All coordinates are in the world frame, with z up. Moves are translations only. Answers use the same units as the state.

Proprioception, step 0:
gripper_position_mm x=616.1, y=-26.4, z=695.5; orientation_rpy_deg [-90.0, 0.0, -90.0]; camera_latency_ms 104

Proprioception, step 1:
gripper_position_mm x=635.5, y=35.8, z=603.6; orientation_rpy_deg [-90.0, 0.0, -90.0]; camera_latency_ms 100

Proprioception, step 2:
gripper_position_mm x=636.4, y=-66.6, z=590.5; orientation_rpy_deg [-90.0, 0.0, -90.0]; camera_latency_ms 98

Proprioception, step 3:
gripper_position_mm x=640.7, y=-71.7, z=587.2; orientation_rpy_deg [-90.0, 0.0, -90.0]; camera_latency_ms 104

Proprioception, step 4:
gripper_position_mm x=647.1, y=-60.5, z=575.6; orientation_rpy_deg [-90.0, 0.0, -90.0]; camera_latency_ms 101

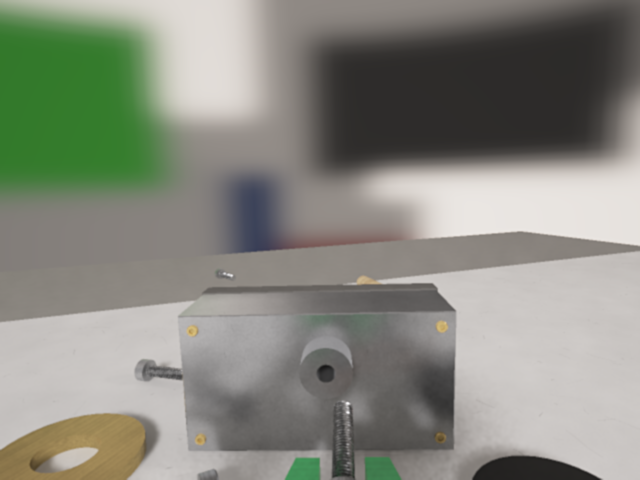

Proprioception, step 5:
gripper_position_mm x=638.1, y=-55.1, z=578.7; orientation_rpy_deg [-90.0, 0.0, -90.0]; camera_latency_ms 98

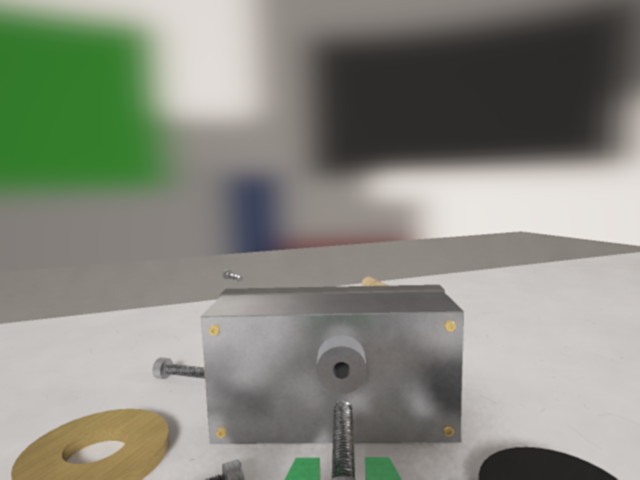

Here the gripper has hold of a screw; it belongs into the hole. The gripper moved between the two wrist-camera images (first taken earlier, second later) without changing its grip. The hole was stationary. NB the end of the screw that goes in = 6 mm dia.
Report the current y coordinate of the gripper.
-55.1 mm

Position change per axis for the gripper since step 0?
x=22.0, y=-28.7, z=-116.8

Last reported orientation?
[-90.0, 0.0, -90.0]
